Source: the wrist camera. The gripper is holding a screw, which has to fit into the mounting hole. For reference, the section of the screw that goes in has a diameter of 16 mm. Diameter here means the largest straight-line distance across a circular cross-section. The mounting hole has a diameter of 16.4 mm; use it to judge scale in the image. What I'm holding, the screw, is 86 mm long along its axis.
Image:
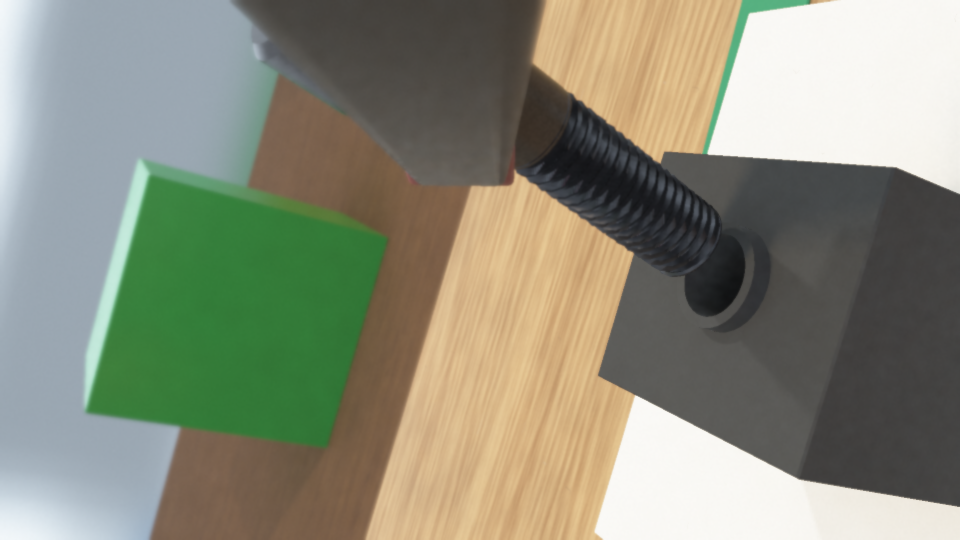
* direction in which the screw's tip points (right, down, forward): [0.73, 0.43, 0.53]
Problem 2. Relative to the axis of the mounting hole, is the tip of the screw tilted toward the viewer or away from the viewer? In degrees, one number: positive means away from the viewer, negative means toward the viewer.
+6
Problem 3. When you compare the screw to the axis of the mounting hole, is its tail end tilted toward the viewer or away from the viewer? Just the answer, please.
toward
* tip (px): (688, 241)
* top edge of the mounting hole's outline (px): (727, 233)
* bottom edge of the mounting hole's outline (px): (700, 315)
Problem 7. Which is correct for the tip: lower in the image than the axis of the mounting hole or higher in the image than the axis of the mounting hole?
higher
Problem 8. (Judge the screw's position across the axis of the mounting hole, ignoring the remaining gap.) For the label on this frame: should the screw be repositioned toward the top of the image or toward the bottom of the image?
Bottom
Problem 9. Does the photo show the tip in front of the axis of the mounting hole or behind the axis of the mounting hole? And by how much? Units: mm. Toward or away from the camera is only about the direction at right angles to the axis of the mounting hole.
1.2 mm behind
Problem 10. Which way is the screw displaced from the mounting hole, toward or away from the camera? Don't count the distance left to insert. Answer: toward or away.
away
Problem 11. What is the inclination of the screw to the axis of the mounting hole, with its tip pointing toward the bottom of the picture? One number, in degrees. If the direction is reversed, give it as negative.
+14
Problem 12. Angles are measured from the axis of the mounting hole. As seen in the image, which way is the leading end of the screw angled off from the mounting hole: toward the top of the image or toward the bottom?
bottom
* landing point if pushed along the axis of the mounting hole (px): (717, 250)
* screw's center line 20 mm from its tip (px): (620, 190)
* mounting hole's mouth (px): (713, 274)
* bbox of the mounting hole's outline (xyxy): [684, 233, 745, 316]
